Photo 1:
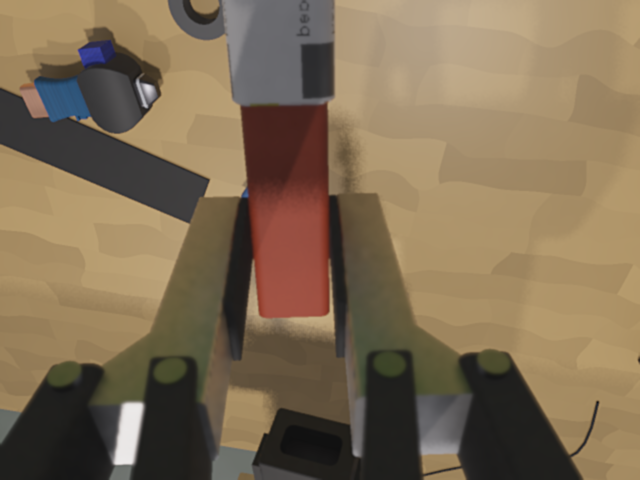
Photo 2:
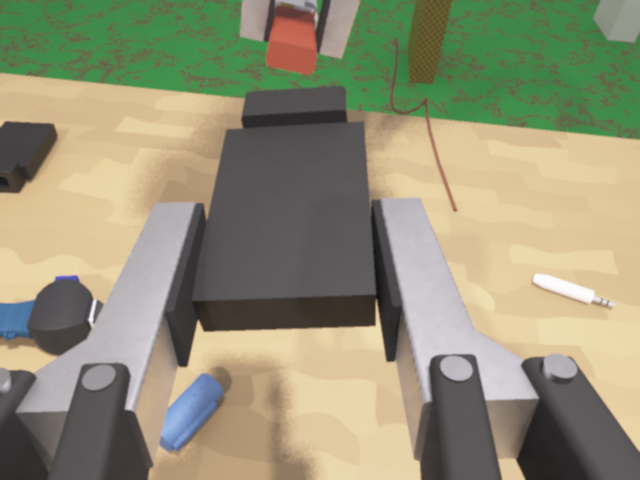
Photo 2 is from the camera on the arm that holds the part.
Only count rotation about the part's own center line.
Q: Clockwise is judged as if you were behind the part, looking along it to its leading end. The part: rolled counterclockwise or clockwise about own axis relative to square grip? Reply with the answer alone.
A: counterclockwise
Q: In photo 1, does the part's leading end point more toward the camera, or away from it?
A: toward
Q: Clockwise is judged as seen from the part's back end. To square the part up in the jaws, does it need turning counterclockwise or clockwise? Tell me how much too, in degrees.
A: 4.5° clockwise
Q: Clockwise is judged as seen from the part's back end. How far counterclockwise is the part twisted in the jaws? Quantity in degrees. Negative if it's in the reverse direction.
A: +4.5
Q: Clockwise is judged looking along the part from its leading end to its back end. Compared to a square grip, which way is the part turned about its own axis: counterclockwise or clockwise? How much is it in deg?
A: 4.5° clockwise
